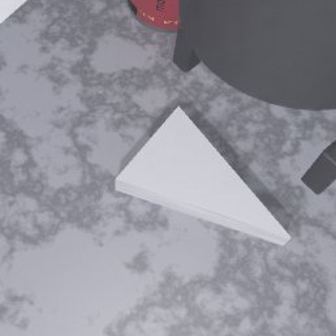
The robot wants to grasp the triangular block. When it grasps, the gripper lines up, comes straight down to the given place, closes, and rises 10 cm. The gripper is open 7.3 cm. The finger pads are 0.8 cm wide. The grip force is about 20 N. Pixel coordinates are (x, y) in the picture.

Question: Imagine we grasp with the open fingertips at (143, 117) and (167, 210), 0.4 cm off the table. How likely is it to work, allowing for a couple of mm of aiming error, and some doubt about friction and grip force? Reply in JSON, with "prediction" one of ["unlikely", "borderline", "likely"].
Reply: {"prediction": "borderline"}
